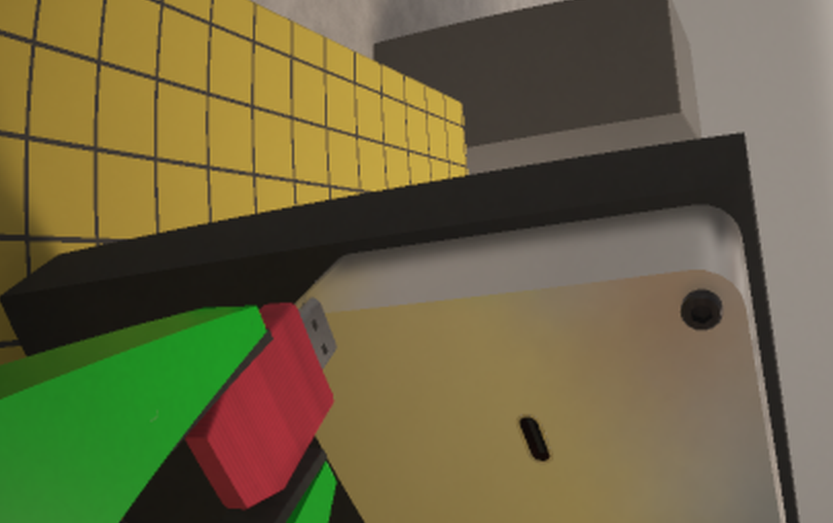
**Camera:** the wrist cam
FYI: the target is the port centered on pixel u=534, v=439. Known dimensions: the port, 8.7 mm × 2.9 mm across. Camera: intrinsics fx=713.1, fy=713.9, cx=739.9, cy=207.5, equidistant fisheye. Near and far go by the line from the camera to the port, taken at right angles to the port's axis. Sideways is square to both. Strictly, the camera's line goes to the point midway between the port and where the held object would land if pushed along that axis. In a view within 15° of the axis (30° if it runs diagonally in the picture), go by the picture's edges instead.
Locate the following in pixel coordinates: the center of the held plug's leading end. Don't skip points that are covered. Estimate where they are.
(321, 324)
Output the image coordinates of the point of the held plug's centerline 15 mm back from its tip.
(272, 391)
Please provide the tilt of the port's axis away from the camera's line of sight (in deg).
44
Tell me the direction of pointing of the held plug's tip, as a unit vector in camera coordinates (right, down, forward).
[-0.09, -0.38, 0.92]
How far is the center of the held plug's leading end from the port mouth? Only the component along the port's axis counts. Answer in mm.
8 mm
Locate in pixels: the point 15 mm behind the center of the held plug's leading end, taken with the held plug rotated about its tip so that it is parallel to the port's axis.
(266, 391)
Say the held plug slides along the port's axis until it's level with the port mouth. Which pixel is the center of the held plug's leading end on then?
(346, 296)
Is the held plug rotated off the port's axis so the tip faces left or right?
left
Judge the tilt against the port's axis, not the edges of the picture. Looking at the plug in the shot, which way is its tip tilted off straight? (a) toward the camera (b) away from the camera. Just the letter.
b
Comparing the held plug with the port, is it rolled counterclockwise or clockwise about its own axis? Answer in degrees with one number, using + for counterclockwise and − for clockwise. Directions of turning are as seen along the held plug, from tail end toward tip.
-3
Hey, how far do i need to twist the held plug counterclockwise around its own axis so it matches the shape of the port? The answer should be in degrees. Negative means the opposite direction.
+3
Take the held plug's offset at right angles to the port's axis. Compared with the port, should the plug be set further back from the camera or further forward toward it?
Further back
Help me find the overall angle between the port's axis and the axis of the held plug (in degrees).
4
